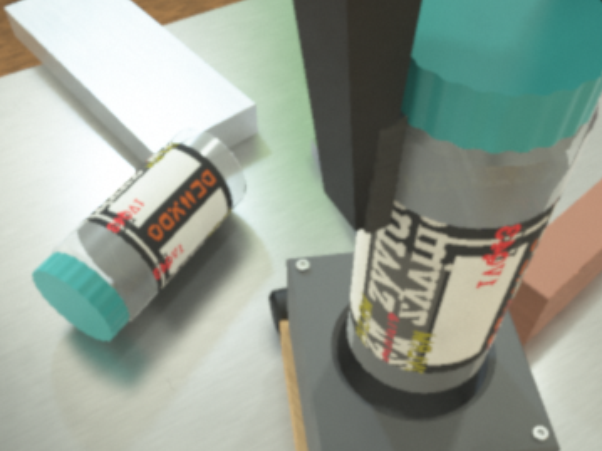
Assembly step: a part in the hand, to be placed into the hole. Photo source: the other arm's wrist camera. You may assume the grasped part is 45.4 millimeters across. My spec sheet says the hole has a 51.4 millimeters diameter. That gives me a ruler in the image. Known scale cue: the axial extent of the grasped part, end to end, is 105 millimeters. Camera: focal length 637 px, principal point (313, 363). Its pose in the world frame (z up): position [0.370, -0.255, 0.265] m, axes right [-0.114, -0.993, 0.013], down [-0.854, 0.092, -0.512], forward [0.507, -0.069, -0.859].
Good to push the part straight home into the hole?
Yes. It's lined up and straight, so guide it straight in.
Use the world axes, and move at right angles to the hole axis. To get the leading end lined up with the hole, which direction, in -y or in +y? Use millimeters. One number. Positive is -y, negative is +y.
0
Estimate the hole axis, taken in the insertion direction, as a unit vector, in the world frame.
[0.00, 0.00, -1.00]
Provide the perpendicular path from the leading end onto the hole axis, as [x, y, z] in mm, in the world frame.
[0.0, 0.0, 0.0]
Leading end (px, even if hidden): (416, 334)
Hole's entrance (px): (413, 347)
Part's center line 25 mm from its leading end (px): (429, 286)
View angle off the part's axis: 35 deg
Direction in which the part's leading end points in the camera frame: [-0.01, 0.51, 0.86]
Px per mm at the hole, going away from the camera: 2.5
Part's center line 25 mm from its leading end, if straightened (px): (429, 286)
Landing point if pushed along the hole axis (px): (413, 347)
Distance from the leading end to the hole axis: 0 mm
